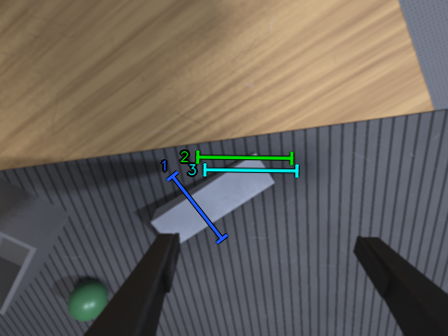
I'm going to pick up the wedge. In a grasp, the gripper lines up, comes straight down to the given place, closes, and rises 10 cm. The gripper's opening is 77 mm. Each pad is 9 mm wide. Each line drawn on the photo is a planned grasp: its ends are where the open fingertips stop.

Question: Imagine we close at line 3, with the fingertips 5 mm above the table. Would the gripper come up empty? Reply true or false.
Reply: true
